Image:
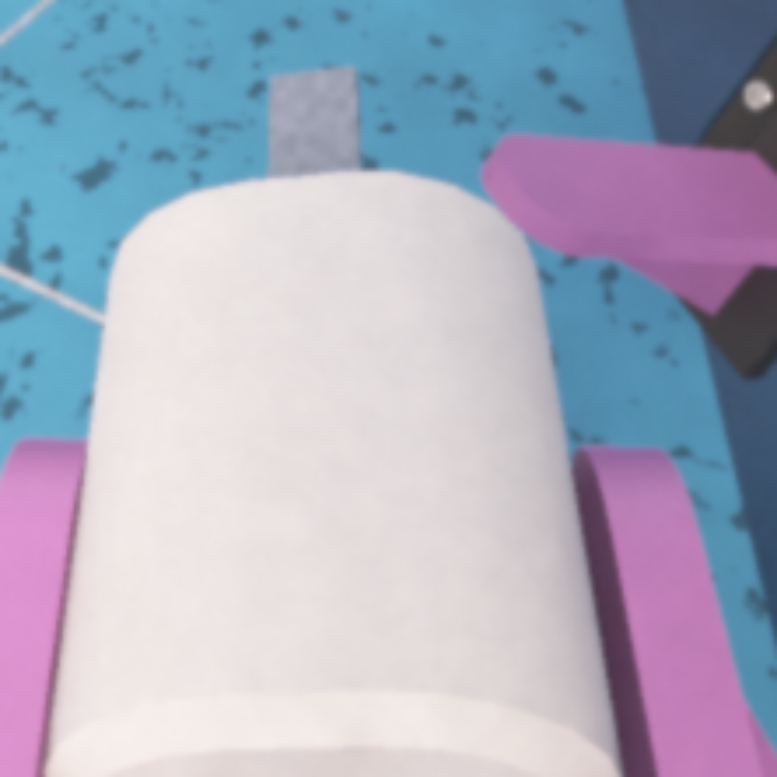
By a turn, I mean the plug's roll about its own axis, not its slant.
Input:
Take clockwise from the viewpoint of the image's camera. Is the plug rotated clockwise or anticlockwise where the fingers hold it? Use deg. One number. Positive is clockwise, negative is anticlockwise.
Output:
-8.1
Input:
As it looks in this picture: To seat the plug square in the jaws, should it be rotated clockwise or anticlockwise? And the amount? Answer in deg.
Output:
Clockwise, 8.1°
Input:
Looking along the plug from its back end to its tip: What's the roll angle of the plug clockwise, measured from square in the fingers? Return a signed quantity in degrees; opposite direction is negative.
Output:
-8.1
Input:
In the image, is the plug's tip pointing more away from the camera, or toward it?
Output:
Away
